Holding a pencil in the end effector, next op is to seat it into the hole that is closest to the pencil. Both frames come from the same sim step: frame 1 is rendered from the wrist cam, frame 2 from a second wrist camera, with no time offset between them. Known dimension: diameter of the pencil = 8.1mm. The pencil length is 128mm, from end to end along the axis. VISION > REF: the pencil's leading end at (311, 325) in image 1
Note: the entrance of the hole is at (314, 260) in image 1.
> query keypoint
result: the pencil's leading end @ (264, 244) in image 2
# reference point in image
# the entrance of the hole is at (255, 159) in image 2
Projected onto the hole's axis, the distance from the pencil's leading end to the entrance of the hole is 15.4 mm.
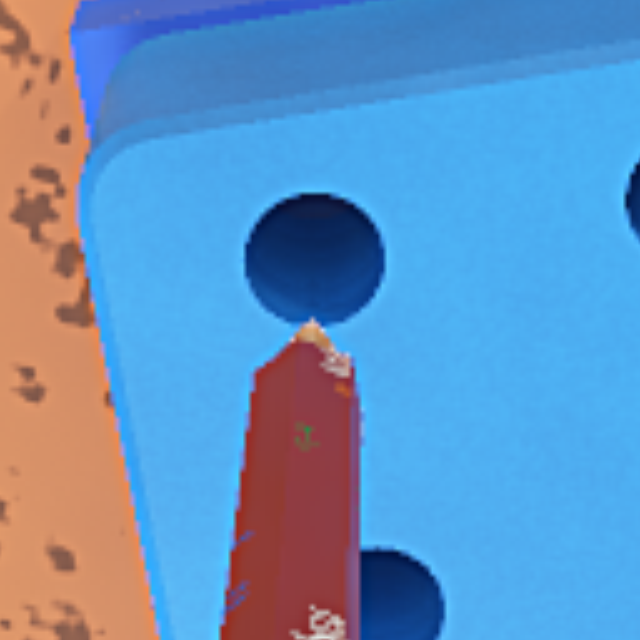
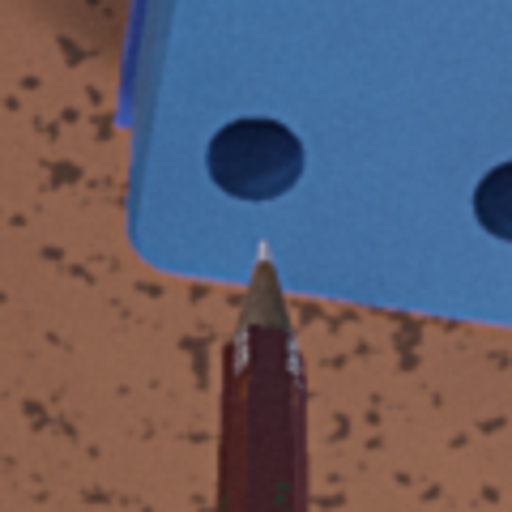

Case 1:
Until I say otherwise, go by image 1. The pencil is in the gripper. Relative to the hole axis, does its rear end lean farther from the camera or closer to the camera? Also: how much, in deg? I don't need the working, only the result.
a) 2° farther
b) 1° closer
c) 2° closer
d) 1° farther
c
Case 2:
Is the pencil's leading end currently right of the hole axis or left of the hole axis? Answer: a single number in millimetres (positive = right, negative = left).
-0.3
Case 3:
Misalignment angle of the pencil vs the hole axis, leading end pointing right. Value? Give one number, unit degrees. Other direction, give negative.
1
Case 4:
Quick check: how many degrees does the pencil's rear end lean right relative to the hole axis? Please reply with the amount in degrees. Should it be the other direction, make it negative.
-1
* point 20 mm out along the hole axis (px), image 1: (315, 335)
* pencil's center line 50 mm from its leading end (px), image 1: (297, 547)
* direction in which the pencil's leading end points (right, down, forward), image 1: [0.03, -0.22, 0.97]
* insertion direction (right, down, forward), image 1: [0.01, -0.26, 0.97]
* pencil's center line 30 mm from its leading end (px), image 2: (263, 451)
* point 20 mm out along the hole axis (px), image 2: (261, 268)
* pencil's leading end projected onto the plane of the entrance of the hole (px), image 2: (260, 163)
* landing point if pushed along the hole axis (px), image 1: (311, 268)
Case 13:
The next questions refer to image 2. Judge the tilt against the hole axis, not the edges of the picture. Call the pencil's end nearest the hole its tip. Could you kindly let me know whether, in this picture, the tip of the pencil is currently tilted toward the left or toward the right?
The tip is tilted toward the right.
